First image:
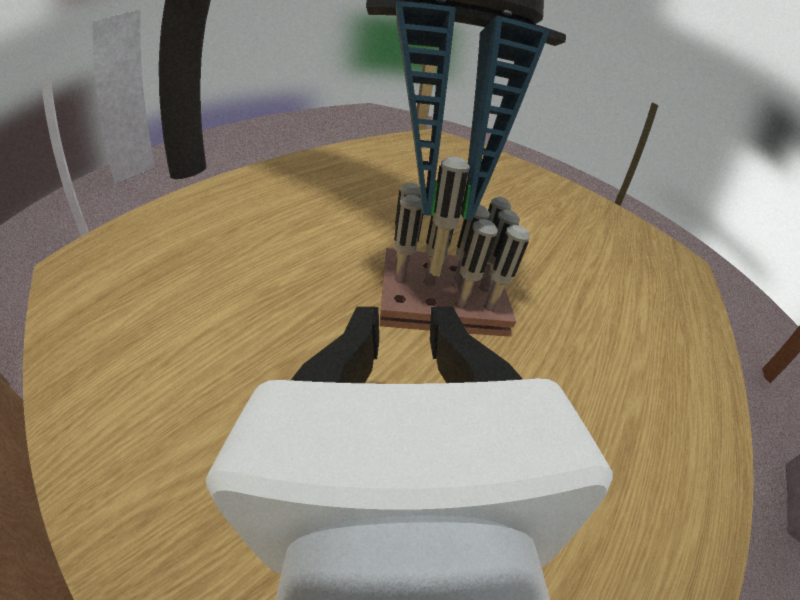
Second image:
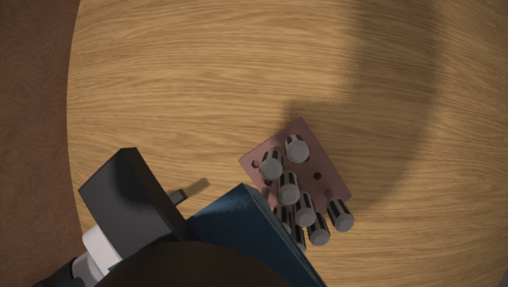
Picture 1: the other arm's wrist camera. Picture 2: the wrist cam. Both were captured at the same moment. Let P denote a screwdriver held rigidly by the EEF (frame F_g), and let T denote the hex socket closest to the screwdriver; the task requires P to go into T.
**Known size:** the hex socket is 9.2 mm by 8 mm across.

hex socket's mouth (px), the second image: (268, 182)
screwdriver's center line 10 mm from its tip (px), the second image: (264, 194)
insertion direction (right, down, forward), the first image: [-0.12, 0.73, 0.67]
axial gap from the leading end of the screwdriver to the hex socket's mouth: 27 mm
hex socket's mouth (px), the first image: (431, 301)
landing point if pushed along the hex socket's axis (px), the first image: (429, 302)
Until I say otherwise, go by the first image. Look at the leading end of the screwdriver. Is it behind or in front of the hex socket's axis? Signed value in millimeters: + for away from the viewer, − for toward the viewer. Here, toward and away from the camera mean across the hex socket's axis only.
-1
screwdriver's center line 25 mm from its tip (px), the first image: (441, 241)
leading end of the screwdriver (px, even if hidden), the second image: (265, 190)
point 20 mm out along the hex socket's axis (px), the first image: (436, 280)
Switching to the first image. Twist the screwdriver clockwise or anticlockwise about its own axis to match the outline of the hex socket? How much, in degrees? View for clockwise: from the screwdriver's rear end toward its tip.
Can't tell exactly from this view: somewhere between 22° clockwise and 6° anticlockwise. I'd look again from closer, or from another side.
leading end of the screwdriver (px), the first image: (436, 273)
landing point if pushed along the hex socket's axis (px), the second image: (267, 181)
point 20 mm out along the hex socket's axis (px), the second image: (267, 189)
